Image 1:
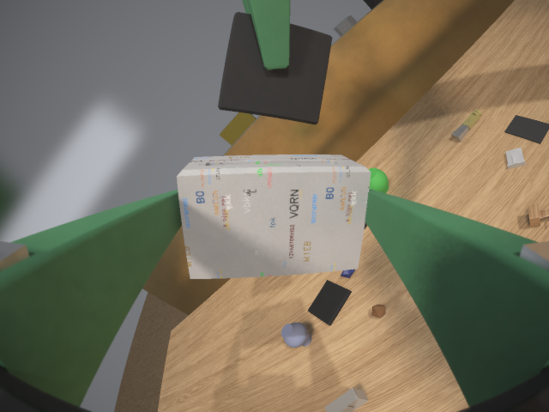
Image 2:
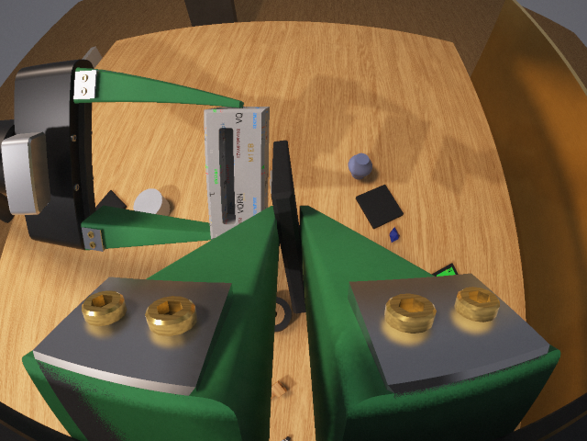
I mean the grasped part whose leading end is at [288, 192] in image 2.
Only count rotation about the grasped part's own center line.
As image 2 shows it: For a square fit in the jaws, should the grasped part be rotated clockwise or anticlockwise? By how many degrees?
7° clockwise
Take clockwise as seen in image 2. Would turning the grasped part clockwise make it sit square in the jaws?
yes
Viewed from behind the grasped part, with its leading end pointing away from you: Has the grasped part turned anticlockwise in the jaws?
yes
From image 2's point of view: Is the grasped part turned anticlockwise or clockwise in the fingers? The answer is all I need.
anticlockwise
